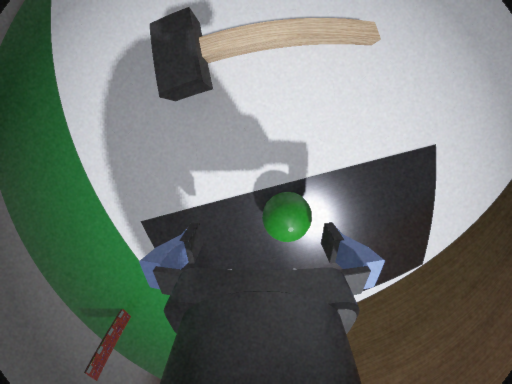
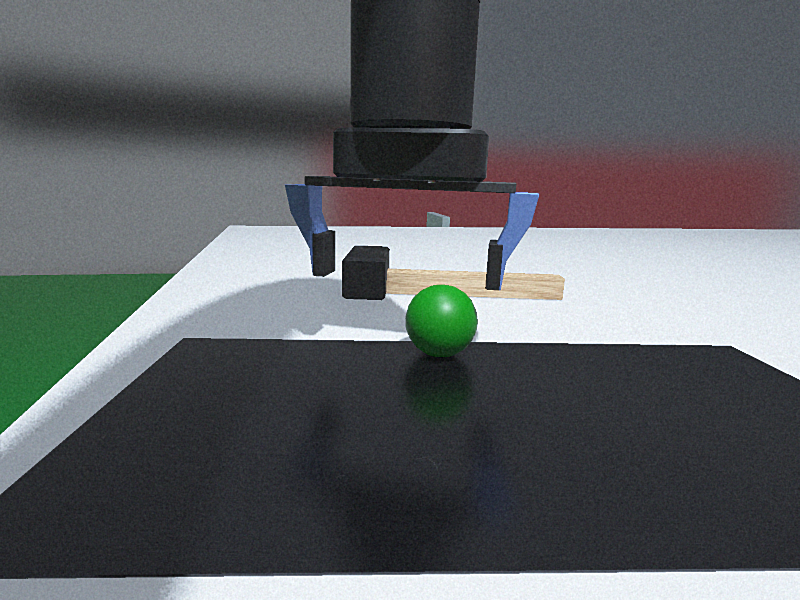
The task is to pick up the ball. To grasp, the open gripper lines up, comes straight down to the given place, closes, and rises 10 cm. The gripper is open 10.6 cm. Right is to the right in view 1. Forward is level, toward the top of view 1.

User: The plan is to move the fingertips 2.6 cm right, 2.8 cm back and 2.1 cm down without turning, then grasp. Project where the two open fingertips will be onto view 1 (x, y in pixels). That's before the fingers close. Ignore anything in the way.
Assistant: [234, 247] and [335, 245]

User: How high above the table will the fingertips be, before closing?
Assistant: 3.1 cm

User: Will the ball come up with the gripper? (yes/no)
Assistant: no
